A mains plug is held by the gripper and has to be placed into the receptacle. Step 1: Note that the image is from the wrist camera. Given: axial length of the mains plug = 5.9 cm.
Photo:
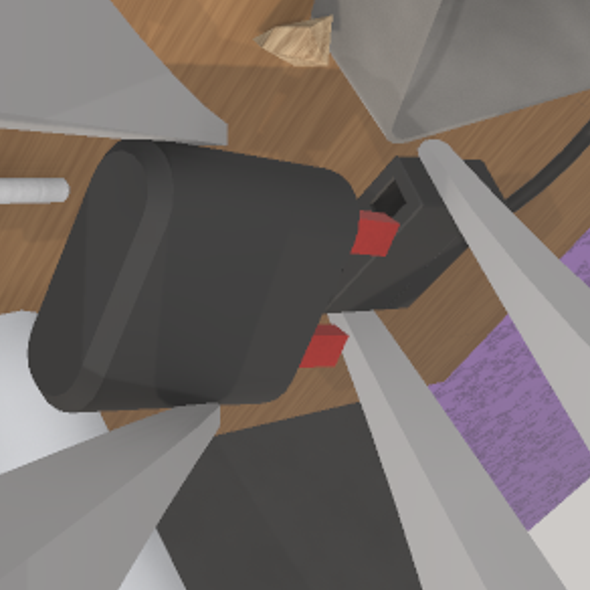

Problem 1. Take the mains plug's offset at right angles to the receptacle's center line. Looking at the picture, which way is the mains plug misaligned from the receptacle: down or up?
Down
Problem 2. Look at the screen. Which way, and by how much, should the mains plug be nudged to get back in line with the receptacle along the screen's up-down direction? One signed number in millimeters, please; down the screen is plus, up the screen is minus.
-9.8 mm
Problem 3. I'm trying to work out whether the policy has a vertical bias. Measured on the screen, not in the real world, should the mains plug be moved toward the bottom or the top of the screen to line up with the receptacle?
Top
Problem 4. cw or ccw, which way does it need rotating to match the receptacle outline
cw
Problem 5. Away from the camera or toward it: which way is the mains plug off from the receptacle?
toward
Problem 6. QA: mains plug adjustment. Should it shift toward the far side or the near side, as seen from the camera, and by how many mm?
Far side, 17.2 mm
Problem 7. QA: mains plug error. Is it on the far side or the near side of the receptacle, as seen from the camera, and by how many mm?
Near side, 17.2 mm
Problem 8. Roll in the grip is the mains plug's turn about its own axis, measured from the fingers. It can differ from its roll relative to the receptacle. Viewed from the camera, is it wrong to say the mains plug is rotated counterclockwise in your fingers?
Yes
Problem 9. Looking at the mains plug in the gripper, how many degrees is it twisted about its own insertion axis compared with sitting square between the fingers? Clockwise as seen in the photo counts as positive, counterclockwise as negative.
24.8°
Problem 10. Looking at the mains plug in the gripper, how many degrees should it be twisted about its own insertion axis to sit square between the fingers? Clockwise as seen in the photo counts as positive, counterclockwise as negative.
-24.8°
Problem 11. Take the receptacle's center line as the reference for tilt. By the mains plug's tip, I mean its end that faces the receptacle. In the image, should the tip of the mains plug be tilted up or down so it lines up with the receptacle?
up
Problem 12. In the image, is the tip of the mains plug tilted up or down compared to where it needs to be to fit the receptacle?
down
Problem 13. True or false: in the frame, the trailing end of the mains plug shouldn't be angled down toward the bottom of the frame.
False
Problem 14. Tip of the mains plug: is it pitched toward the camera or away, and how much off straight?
Away, 8.6°
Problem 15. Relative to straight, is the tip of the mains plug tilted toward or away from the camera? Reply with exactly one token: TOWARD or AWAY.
AWAY
